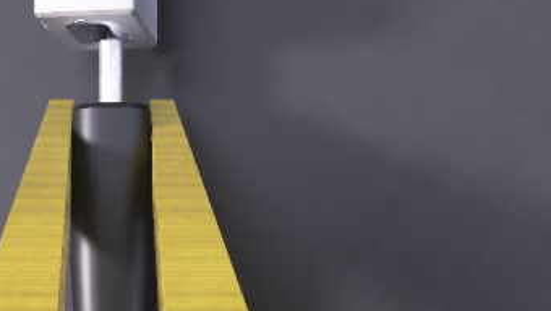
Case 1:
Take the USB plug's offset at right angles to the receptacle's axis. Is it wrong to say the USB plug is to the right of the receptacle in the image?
No
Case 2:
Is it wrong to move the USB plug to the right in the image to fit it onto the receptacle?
Yes
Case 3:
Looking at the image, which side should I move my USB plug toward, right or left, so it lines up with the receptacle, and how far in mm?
Left, 1.3 mm
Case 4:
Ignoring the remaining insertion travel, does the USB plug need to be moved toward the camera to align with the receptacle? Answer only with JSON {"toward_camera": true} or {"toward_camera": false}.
{"toward_camera": true}
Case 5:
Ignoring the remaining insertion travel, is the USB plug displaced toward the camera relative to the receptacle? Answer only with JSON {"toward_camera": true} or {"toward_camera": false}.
{"toward_camera": false}
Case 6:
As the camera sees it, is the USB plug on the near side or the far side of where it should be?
the far side
